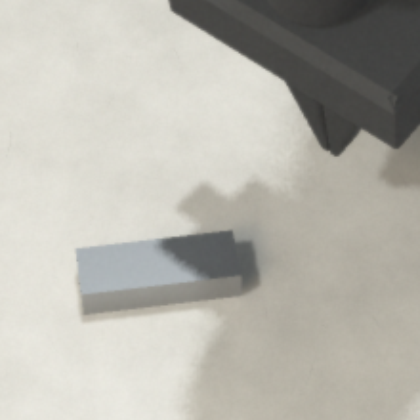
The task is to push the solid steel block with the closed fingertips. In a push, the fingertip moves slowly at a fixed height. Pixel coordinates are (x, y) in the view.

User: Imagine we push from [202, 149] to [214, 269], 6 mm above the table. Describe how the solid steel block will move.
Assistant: It slides, and turns clockwise by about 30° (seen from above).
